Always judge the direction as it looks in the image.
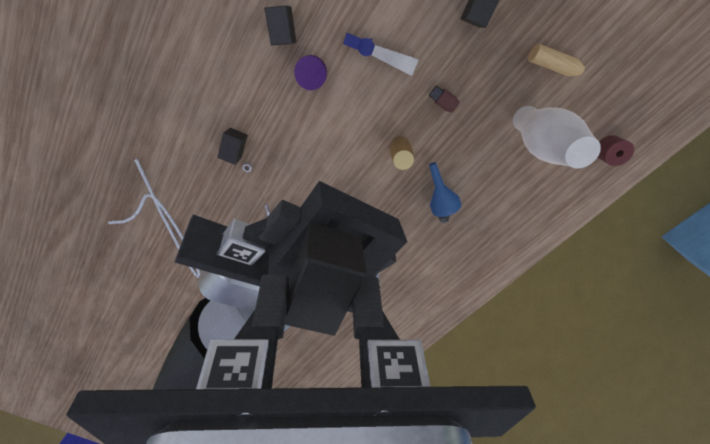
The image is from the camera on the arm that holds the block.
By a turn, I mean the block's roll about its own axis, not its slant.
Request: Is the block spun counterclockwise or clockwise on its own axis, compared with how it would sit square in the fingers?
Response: clockwise
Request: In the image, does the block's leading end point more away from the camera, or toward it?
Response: away
